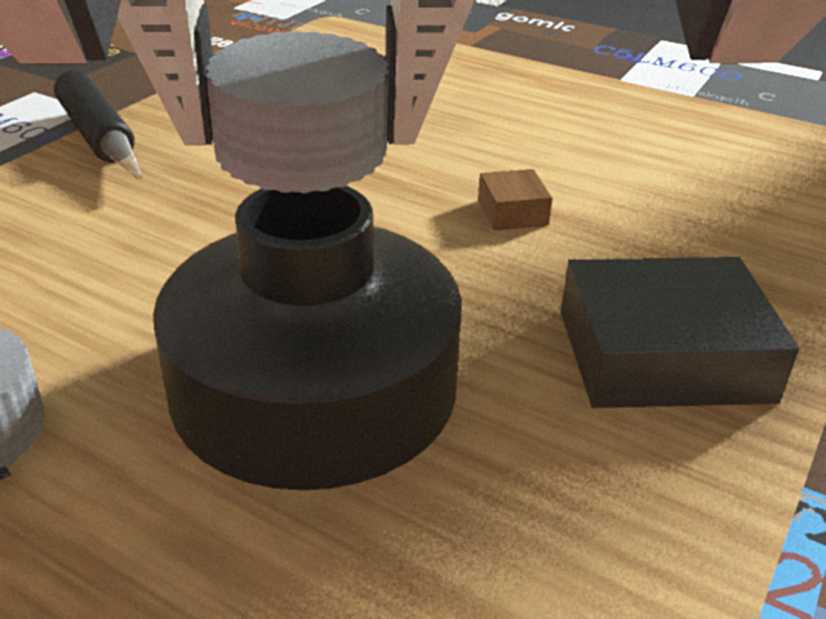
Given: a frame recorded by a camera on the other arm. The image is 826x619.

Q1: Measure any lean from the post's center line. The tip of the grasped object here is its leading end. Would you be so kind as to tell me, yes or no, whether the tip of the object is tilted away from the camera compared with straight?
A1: Yes
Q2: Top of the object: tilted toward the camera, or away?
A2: Toward
